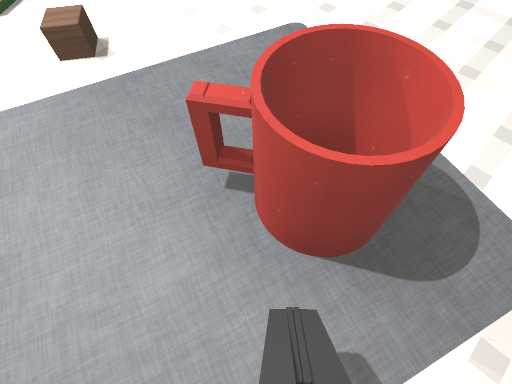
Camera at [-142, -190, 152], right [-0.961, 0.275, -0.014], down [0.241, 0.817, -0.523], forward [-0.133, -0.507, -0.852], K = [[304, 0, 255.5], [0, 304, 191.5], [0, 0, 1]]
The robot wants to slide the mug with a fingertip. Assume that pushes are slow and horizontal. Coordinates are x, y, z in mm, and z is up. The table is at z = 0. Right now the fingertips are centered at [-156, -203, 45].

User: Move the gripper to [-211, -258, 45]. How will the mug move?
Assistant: It slides, and turns counterclockwise by about 30° (seen from above).
